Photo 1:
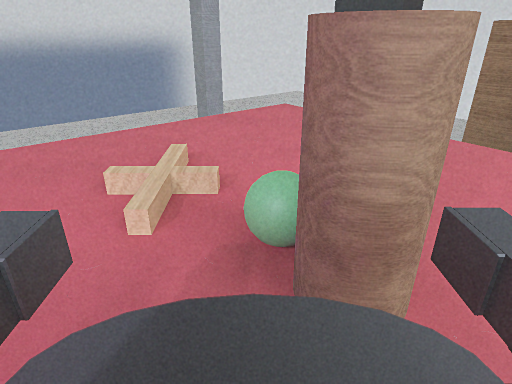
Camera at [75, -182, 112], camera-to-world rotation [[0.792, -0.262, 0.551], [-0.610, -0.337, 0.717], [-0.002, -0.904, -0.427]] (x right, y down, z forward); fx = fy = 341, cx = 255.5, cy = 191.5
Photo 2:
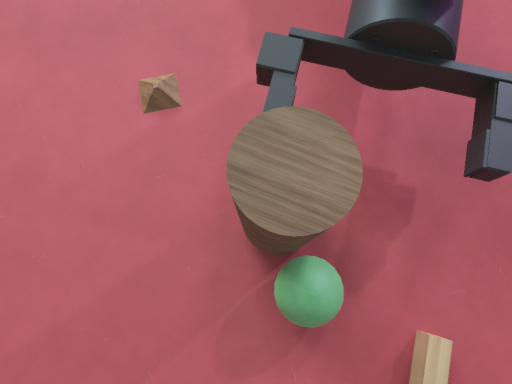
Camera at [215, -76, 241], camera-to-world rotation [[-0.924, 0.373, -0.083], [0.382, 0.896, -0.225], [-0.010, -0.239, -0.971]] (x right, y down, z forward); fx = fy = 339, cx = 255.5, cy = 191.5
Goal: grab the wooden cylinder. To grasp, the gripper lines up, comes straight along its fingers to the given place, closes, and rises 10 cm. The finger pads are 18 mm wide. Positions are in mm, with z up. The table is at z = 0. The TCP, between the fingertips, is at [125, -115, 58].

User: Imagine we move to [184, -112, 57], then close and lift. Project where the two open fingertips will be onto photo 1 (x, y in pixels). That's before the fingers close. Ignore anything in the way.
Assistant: [231, 185] and [504, 183]

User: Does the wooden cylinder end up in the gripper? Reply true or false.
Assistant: true

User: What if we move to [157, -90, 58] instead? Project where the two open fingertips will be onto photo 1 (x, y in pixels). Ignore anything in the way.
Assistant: [141, 182] and [413, 180]

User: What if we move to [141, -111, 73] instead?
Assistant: [110, 172] and [460, 170]
